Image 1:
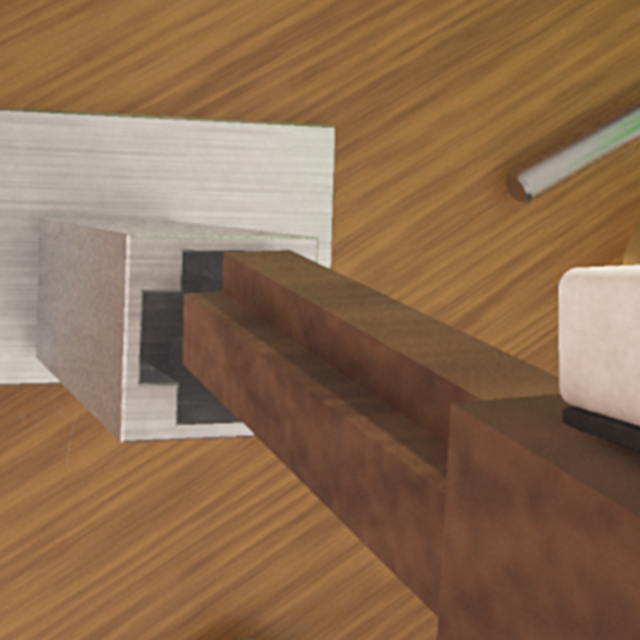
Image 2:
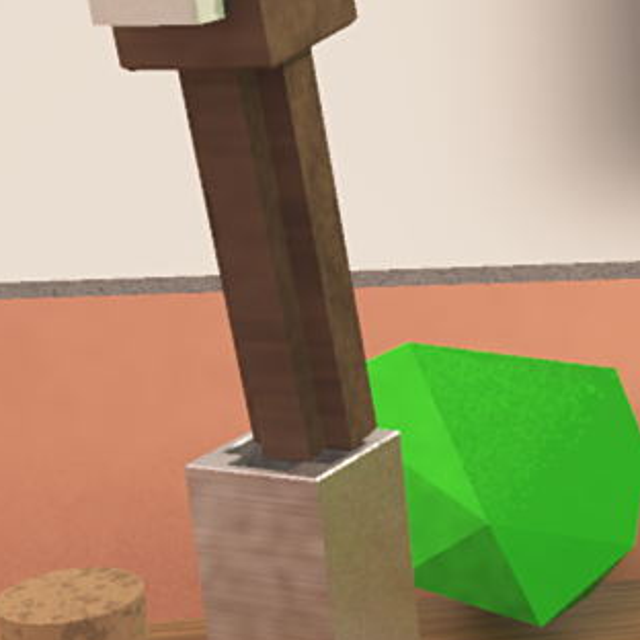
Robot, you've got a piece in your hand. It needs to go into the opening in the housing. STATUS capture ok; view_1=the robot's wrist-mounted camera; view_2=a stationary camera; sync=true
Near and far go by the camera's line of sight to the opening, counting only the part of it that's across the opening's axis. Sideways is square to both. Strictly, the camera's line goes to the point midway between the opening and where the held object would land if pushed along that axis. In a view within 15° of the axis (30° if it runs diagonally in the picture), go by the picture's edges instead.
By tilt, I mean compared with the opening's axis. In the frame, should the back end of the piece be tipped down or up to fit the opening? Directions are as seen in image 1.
up

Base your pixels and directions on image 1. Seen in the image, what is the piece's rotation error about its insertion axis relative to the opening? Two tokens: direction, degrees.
anticlockwise 2.8

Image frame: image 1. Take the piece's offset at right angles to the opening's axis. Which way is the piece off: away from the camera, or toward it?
away

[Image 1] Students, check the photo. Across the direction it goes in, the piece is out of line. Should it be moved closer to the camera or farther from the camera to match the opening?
Closer
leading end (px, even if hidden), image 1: [252, 322]
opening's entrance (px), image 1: [223, 337]
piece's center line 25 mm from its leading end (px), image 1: [323, 373]
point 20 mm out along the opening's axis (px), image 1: [275, 358]
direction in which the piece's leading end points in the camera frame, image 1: [-0.29, -0.14, 0.95]
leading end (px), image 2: [316, 438]
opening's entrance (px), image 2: [293, 447]
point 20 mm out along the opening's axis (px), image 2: [282, 348]
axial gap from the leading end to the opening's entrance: 1 mm
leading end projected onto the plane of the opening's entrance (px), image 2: [317, 445]
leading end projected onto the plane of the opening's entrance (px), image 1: [248, 321]
